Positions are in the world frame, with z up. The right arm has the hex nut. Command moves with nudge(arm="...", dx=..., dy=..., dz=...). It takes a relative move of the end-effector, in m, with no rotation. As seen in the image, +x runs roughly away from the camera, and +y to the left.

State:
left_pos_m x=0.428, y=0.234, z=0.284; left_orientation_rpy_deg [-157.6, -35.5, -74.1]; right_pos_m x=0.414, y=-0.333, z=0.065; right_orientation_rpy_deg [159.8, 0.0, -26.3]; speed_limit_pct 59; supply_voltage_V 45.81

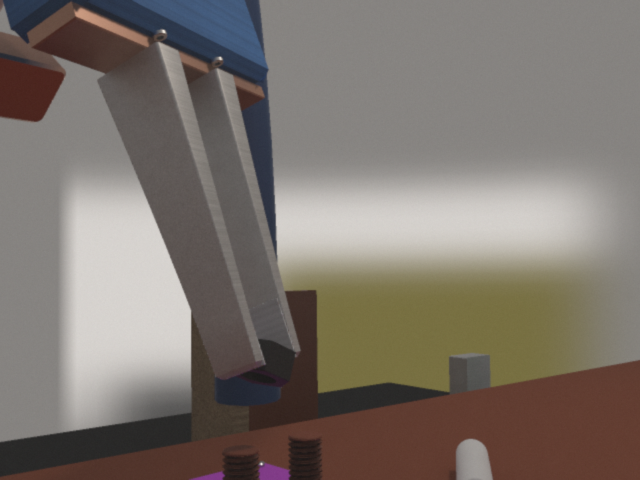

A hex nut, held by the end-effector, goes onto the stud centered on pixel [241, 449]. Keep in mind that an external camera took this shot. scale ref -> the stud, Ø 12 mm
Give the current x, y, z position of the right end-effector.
x=0.414, y=-0.333, z=0.065
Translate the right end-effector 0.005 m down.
nudge(arm="right", dx=0.000, dy=0.000, dz=-0.005)
